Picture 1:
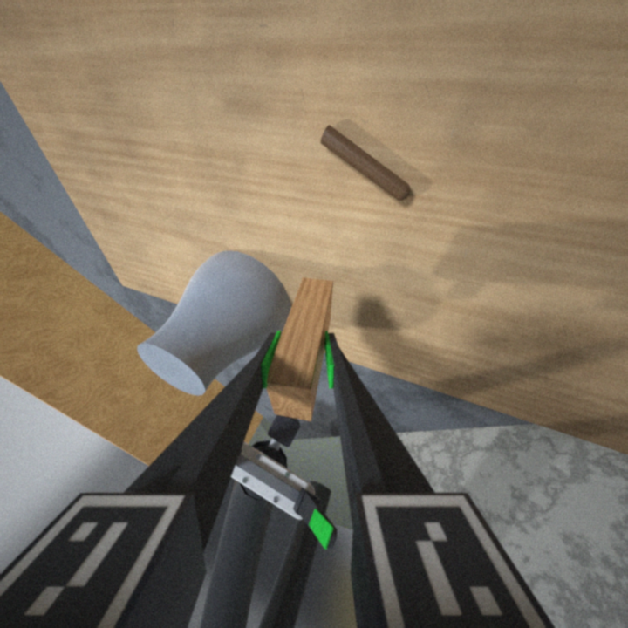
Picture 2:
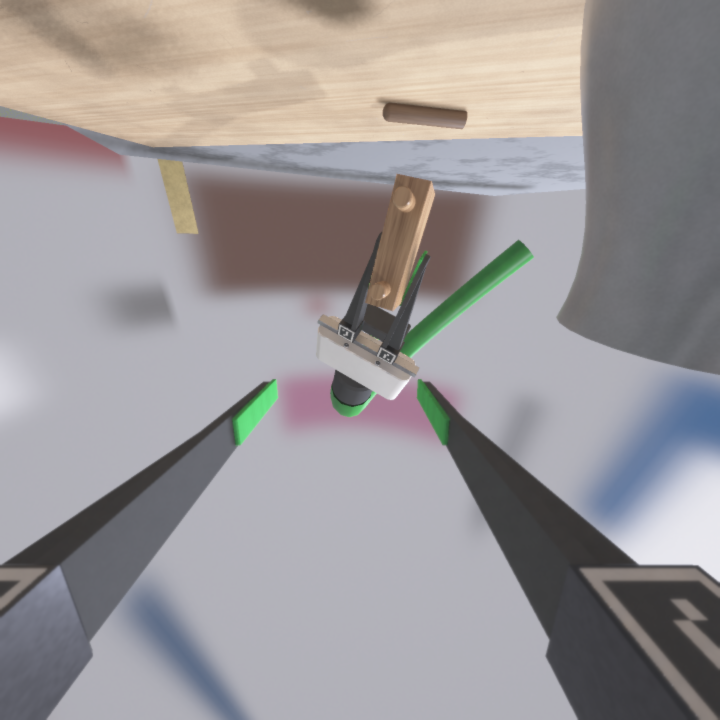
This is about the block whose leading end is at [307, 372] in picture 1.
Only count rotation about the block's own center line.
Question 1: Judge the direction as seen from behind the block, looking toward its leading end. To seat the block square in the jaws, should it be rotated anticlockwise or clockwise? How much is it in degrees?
Anticlockwise, 11°
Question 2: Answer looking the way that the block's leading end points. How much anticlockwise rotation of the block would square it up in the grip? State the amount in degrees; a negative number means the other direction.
11
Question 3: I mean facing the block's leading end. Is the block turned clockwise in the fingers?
No
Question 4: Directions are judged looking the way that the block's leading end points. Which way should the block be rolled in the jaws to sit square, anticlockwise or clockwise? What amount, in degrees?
Anticlockwise, 11°
